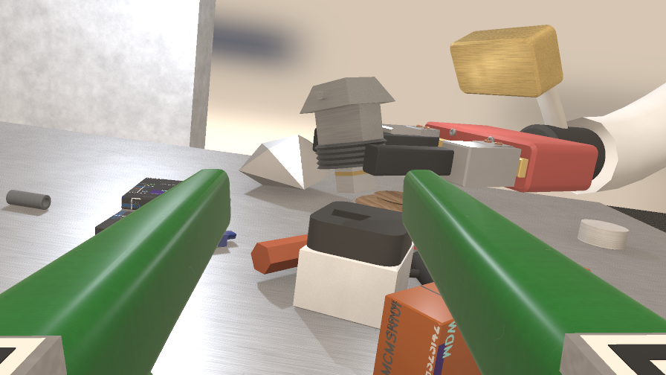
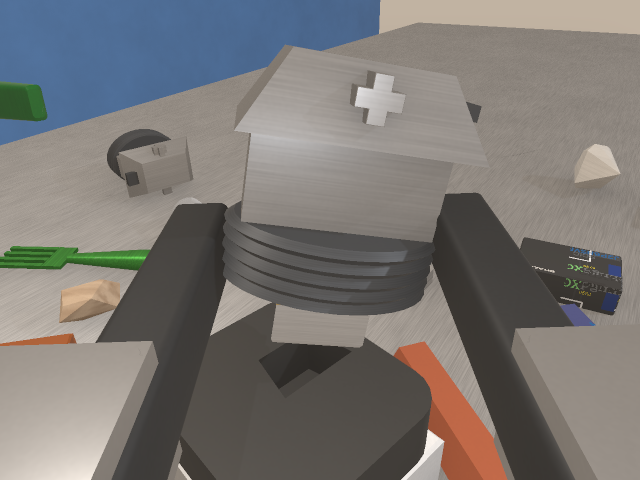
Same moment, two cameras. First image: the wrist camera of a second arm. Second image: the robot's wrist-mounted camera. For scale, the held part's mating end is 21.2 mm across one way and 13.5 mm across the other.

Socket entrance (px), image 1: (349, 215)
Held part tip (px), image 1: (354, 191)
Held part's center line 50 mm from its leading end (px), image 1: (345, 102)
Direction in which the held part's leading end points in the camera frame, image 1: [0.11, 0.99, 0.11]
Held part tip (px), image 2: (313, 329)
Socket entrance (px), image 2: (301, 358)
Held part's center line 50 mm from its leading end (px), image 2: (353, 119)
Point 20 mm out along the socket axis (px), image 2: (297, 296)
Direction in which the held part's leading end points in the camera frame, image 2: [-0.17, 0.92, 0.36]
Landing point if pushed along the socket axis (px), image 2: (314, 369)
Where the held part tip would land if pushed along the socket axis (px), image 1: (351, 213)

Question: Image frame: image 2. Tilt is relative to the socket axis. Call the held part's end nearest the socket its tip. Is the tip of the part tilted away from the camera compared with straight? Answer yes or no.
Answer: no

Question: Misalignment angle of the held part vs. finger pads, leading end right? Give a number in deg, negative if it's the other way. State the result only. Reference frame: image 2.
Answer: -12

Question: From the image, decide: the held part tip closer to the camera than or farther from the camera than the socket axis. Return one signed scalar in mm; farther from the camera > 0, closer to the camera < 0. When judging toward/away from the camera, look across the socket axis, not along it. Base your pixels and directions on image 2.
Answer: -4.0

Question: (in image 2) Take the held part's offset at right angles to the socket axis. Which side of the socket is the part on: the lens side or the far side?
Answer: the lens side

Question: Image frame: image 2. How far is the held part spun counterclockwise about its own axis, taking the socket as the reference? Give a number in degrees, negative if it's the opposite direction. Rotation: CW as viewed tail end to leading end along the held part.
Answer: -35

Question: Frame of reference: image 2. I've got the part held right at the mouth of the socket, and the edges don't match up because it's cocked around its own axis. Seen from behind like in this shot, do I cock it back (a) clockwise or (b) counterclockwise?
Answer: b

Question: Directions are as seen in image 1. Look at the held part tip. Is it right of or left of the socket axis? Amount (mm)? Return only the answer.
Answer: Right, 1.2 mm

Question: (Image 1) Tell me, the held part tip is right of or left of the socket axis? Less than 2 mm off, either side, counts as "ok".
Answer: ok

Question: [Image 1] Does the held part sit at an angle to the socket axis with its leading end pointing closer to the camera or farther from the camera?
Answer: Closer

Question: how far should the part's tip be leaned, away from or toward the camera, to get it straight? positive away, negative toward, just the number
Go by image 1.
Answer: +4°
